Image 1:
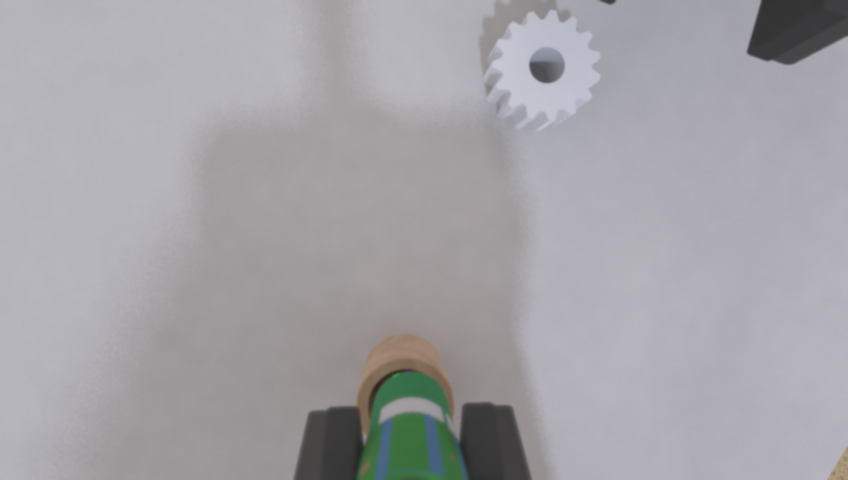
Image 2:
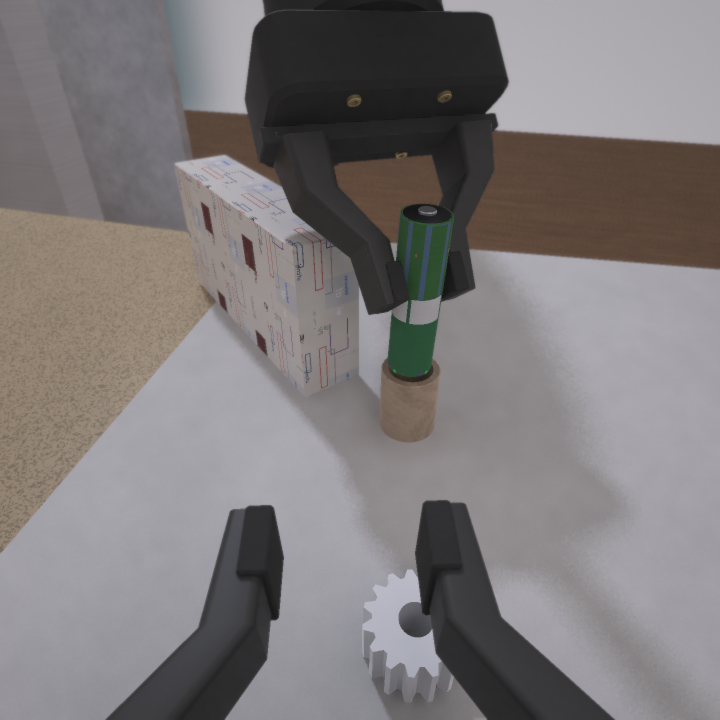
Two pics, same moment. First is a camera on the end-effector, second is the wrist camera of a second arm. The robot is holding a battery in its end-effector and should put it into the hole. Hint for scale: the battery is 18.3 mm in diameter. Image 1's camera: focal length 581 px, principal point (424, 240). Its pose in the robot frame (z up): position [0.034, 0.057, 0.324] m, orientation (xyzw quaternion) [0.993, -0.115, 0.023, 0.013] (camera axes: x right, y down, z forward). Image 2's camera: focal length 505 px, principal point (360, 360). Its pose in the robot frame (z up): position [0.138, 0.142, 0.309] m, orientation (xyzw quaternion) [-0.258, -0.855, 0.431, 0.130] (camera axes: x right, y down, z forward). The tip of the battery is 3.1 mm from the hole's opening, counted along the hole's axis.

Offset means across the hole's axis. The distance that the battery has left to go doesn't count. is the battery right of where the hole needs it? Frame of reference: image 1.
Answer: yes
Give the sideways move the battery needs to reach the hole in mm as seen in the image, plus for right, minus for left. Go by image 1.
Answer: -1.3 mm
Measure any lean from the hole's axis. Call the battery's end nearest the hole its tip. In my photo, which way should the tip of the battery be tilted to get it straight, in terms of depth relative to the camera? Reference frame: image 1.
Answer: Toward the camera
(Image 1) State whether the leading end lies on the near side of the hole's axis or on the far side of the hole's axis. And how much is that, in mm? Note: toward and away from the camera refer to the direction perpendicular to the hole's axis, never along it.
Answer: 0.4 mm to the near side
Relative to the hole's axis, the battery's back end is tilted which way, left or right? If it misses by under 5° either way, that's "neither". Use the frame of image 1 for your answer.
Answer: neither
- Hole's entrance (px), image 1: (405, 406)
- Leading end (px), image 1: (411, 408)
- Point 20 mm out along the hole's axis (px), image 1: (407, 434)
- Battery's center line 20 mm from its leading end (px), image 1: (411, 434)
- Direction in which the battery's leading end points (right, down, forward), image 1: [-0.03, 0.02, 1.00]
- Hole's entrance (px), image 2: (410, 368)
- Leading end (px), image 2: (409, 363)
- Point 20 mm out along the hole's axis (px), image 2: (413, 328)
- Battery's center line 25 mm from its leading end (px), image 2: (415, 313)
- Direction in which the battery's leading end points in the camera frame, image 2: [-0.03, 0.78, 0.62]
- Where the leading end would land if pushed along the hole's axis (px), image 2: (408, 369)
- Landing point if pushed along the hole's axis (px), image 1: (410, 404)
